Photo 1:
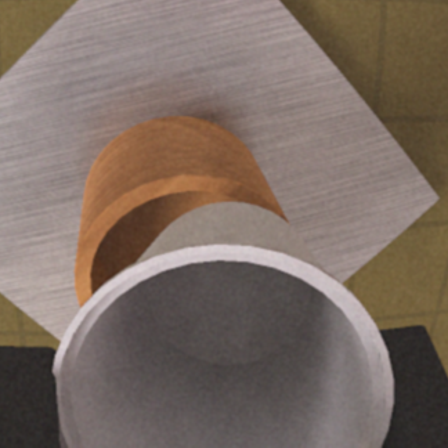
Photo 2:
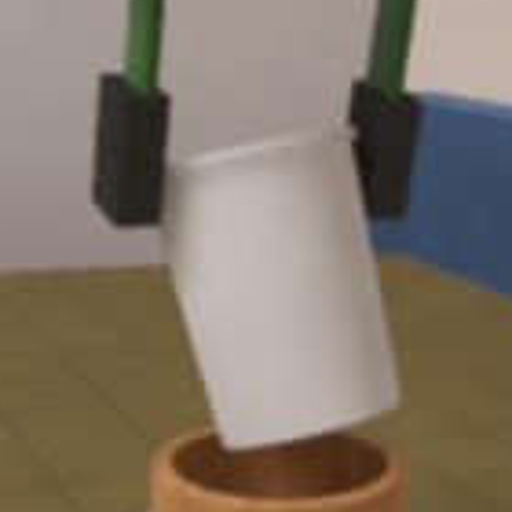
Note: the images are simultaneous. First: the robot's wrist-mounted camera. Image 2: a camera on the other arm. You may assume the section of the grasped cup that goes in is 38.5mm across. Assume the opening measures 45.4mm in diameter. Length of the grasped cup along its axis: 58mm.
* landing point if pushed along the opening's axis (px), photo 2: (311, 452)
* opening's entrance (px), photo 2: (280, 460)
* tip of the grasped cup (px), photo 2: (312, 421)
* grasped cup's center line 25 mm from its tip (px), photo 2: (284, 307)
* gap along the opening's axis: 7.0 mm
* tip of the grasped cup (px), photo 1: (228, 287)
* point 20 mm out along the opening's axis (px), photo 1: (198, 332)
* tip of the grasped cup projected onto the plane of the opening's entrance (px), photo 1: (224, 271)
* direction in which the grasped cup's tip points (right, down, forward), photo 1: [0.18, -0.03, 0.98]
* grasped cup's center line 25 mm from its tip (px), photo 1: (226, 326)
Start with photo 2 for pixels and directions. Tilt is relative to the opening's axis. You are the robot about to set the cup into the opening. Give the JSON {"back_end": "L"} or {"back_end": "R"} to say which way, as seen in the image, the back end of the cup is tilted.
{"back_end": "L"}
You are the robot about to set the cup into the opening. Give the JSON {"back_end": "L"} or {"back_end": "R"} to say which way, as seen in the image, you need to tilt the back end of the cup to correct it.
{"back_end": "R"}
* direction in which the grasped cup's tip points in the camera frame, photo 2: [0.23, 0.97, 0.06]
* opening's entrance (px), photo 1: (189, 280)
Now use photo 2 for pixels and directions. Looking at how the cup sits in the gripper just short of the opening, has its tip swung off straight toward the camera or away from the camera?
Its tip has swung 10.3° toward the camera.
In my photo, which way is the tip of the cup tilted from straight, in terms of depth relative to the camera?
Toward the camera
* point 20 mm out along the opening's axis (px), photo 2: (283, 368)
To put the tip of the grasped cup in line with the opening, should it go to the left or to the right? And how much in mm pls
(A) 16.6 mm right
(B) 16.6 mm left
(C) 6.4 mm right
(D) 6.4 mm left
D
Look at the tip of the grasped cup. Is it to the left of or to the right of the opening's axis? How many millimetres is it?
6.4 mm right
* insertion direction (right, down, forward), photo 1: [0.00, -0.30, 0.95]
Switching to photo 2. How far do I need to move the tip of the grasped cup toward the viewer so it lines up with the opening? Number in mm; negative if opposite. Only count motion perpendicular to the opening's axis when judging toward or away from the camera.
+5.4
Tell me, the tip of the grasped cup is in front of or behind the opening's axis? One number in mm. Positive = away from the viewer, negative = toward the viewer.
+5.4
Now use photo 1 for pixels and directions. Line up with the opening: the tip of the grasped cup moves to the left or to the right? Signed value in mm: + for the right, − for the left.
-8.3
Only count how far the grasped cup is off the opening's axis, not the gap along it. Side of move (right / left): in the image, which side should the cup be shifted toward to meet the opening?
Left
